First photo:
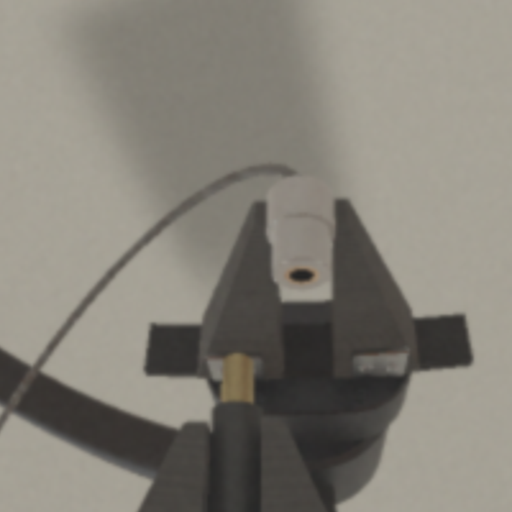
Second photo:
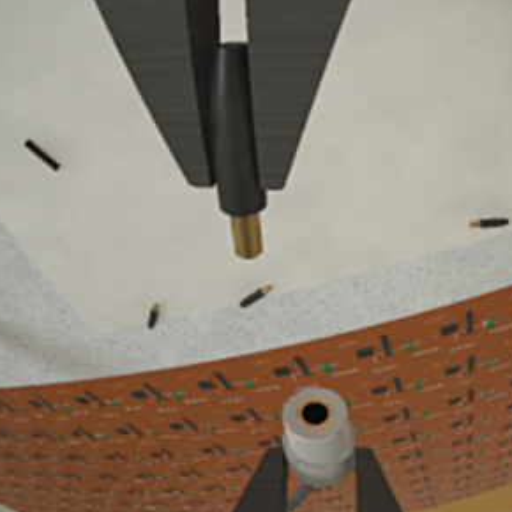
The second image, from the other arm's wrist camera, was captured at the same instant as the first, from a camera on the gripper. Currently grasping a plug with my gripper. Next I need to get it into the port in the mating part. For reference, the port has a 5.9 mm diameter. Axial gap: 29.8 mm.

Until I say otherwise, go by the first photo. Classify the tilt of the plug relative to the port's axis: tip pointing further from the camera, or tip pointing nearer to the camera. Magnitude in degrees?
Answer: Further, 4 degrees
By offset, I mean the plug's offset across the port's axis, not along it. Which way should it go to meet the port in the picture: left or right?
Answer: Right
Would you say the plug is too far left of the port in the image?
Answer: Yes
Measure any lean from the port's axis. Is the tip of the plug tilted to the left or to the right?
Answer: The tip is tilted to the left.
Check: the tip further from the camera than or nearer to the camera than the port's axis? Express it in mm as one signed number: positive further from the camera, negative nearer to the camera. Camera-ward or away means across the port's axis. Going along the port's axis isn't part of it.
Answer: -16.2
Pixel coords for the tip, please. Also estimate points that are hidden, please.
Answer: (238, 358)
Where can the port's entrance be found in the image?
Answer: (301, 275)
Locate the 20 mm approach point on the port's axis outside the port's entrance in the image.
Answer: (302, 352)
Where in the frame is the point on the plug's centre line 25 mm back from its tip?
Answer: (235, 484)
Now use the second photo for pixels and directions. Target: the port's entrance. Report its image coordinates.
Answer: (315, 413)
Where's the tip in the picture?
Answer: (249, 253)
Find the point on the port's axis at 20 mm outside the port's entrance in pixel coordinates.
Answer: (307, 359)
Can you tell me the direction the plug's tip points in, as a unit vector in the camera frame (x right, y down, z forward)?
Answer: [-0.03, 0.87, 0.49]
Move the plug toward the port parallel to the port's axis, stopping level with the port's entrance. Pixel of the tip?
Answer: (269, 349)
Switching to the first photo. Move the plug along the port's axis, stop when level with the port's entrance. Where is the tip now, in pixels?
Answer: (245, 232)
